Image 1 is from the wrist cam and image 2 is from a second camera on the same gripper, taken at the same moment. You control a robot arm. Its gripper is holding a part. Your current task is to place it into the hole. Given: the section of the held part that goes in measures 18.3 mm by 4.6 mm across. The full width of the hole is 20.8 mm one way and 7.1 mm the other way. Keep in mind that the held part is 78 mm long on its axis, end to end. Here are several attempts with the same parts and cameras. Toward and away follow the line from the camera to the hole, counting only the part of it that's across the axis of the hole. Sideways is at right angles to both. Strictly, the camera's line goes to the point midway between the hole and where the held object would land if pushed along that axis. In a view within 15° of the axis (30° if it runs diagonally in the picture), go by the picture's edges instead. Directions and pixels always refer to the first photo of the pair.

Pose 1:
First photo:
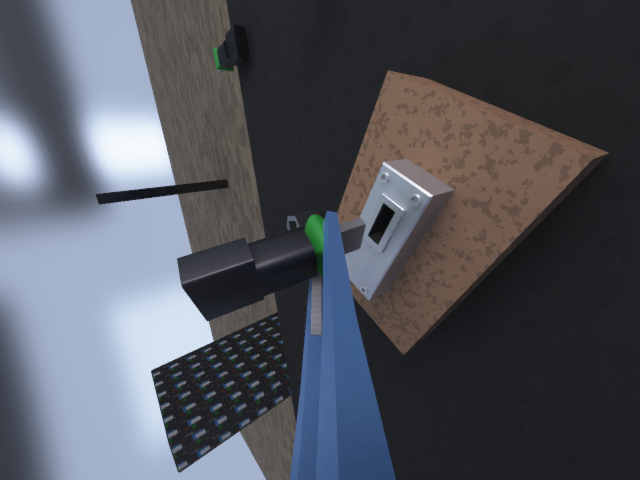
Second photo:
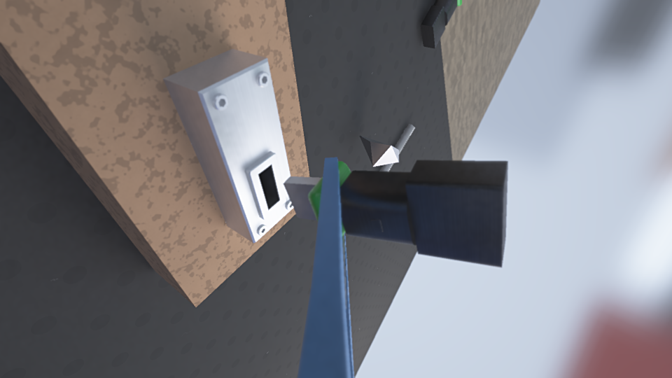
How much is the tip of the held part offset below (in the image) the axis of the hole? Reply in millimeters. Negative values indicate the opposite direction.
+1.1
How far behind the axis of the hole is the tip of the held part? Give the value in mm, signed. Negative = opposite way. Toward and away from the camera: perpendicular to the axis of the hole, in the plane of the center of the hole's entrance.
+1.4
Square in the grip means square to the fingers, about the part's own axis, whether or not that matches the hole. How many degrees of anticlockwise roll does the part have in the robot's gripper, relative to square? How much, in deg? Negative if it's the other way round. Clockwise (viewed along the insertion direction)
-3
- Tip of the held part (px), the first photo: (360, 233)

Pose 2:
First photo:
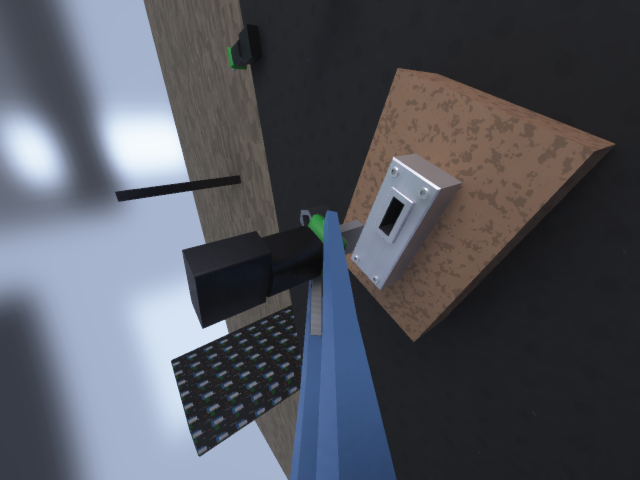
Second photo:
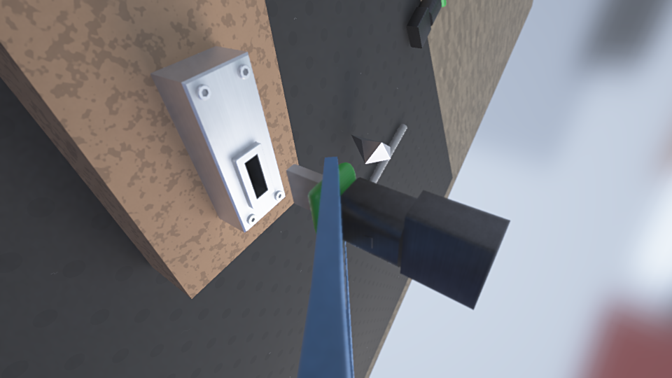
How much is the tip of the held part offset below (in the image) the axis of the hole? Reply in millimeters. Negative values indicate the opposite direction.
+3.5
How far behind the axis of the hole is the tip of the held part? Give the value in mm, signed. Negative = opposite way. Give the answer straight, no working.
+4.7
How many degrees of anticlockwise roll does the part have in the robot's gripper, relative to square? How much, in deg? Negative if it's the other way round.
0
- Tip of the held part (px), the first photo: (355, 236)

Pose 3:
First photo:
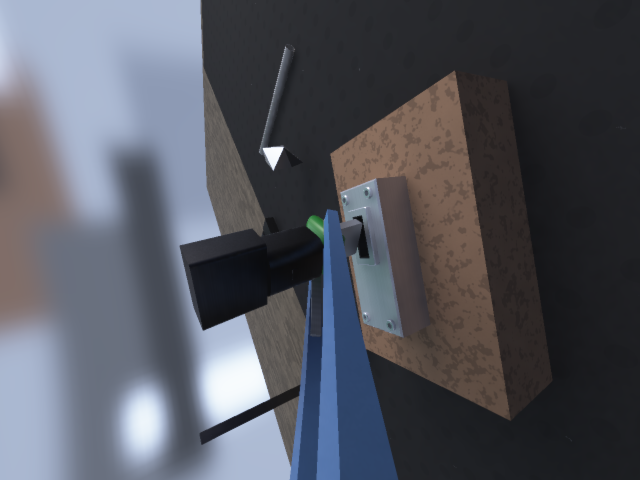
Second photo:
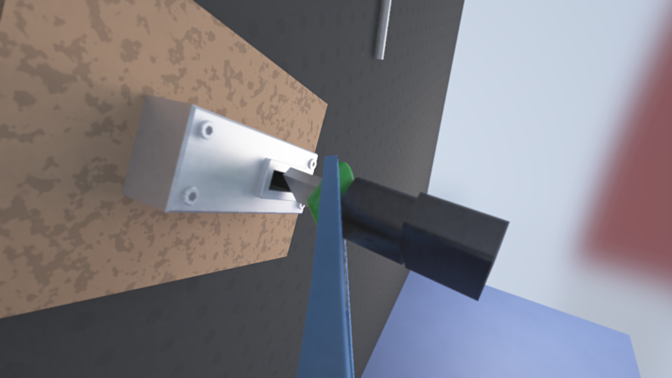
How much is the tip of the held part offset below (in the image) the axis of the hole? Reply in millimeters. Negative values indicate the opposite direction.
-0.9
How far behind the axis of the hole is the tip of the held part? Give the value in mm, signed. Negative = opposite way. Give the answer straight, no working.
-0.2
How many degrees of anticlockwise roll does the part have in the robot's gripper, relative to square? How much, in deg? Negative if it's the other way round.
+11
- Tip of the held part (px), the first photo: (356, 236)

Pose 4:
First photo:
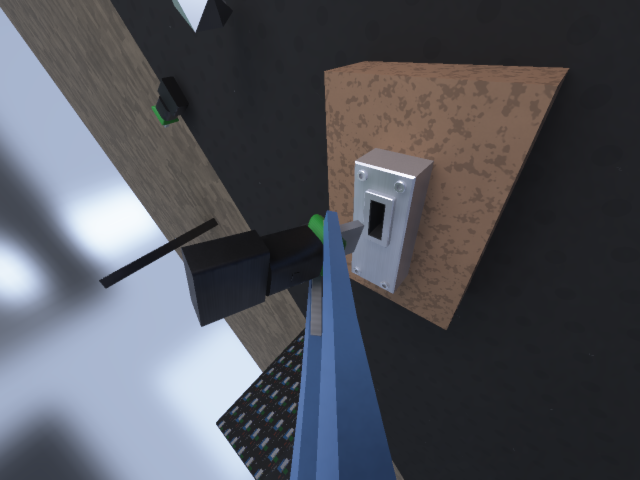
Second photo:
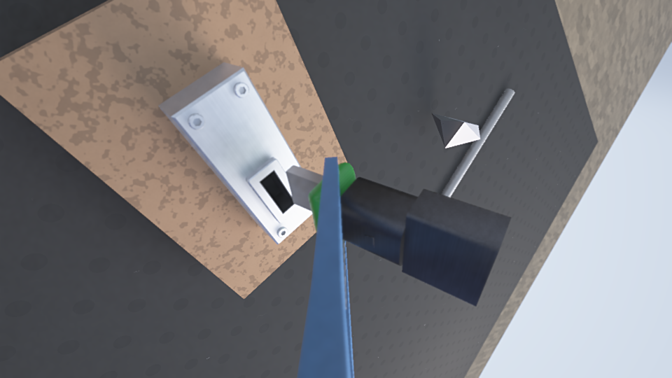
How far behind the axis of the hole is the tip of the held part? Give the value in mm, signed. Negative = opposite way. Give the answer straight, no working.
+7.7
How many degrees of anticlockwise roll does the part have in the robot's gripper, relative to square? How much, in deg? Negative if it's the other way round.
+1
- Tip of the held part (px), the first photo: (356, 236)

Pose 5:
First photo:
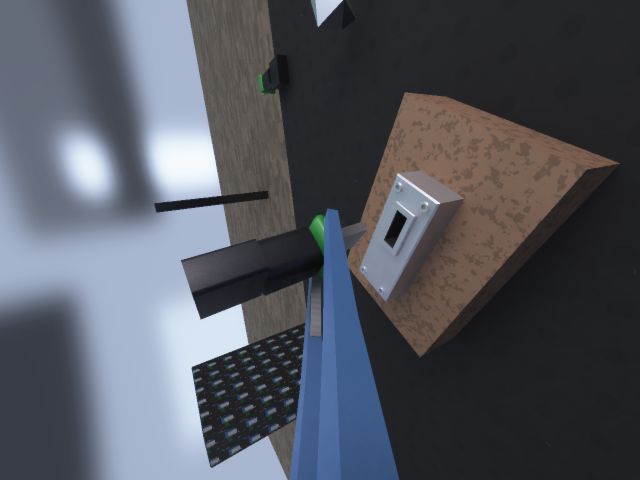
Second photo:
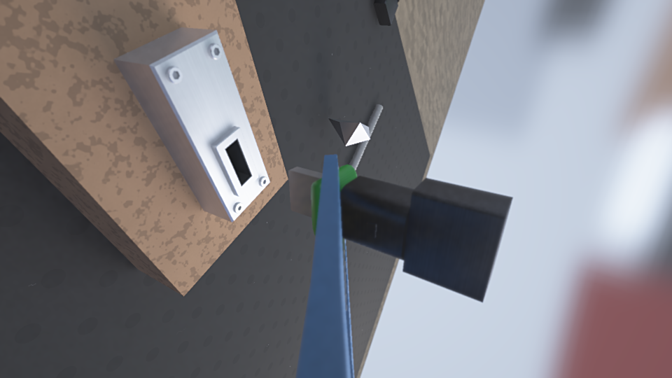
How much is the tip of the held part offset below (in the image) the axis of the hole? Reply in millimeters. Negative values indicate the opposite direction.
-1.9
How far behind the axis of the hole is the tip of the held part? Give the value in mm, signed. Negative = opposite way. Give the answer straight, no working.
-3.7
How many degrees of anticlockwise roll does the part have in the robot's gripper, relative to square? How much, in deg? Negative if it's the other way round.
-17
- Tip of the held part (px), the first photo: (357, 235)

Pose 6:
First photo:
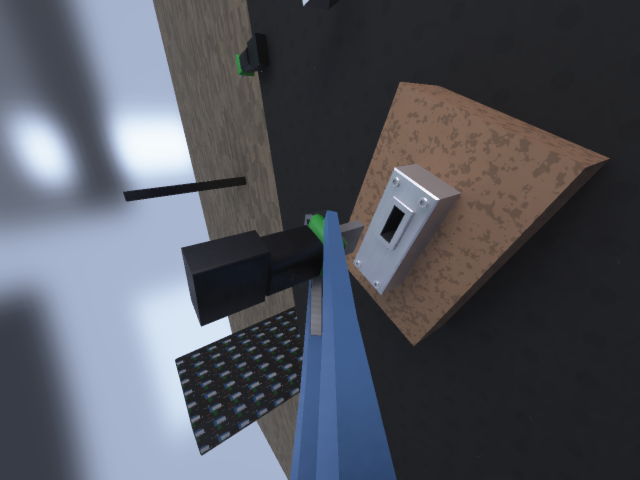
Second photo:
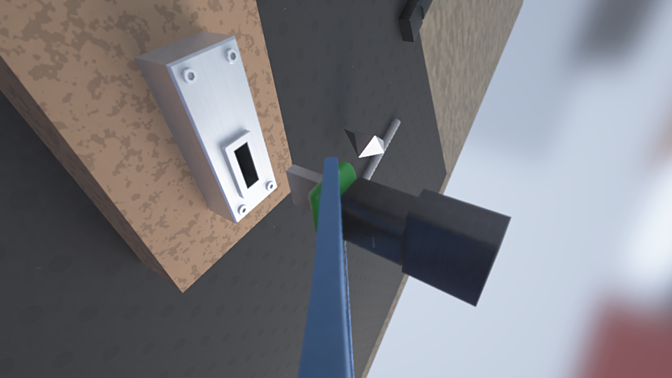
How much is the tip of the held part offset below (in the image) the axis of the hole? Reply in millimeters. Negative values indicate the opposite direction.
0.0
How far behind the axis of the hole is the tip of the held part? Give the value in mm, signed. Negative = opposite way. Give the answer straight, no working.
0.0
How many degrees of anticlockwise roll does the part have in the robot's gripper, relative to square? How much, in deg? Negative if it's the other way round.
0
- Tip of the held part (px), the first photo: (356, 236)
